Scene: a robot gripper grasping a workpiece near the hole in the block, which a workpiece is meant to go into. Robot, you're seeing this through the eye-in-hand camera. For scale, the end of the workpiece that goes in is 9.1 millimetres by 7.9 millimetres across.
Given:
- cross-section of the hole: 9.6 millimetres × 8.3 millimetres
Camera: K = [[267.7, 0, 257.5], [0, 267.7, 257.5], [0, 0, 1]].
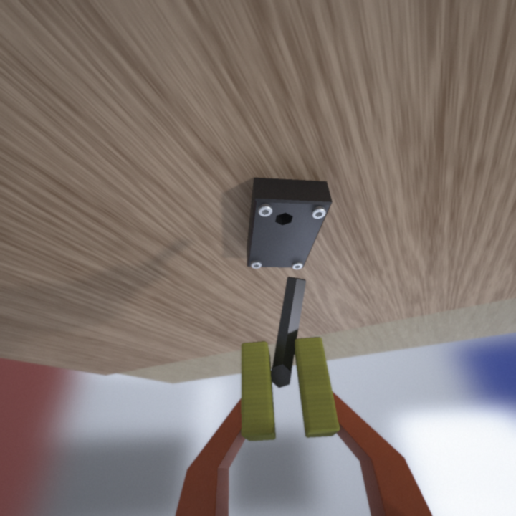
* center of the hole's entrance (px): [284, 219]
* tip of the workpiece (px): [296, 278]
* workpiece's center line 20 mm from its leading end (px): [289, 325]
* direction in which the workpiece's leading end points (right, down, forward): [0.18, -0.98, 0.11]
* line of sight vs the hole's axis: 48°
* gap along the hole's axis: 35 mm
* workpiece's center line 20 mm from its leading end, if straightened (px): [302, 324]
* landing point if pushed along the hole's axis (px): [288, 216]

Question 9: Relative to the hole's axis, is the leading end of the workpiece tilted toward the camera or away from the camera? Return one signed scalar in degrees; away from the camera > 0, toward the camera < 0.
-25

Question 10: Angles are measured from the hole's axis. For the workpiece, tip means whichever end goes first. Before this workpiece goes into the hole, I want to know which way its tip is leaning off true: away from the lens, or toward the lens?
Toward the lens

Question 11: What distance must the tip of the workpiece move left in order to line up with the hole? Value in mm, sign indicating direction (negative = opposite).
2

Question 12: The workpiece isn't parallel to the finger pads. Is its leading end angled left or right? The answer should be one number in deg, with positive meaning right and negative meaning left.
16

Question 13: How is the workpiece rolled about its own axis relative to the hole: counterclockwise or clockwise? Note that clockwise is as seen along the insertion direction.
counterclockwise

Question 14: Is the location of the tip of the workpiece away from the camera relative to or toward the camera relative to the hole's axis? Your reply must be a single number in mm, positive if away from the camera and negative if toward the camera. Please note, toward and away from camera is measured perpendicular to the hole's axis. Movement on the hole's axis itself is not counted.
-1
